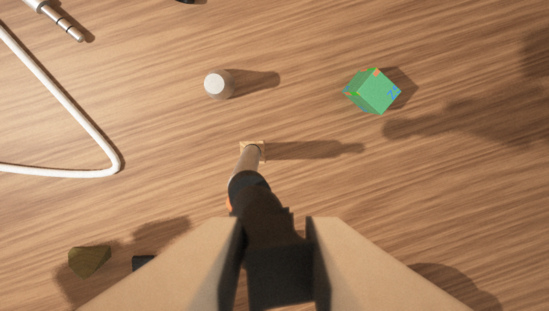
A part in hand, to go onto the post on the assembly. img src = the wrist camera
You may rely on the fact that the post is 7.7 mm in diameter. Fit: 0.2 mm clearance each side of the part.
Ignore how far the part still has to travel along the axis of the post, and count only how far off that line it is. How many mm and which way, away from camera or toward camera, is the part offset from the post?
14 mm toward the camera.
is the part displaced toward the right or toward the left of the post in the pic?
toward the right
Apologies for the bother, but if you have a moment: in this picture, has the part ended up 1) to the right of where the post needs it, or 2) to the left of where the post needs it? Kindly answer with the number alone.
1
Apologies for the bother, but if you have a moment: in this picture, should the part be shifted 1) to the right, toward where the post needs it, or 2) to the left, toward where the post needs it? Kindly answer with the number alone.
2
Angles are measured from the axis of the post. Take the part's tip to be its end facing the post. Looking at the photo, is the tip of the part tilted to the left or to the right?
To the left.
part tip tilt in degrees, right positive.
-9
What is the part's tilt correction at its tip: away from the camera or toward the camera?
The tip needs 7° toward the camera.
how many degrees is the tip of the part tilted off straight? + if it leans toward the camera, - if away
-7°
